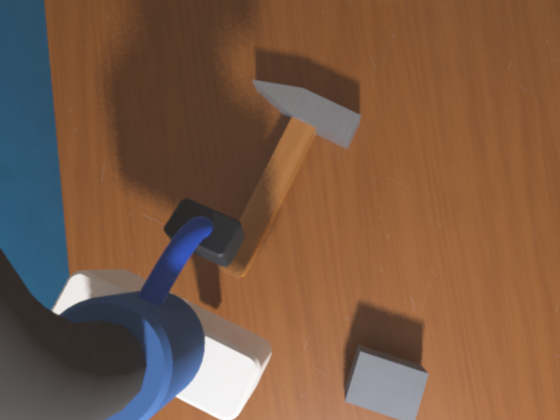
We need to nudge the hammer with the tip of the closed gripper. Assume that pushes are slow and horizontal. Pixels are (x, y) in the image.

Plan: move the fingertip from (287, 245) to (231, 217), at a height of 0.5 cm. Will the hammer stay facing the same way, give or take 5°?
No
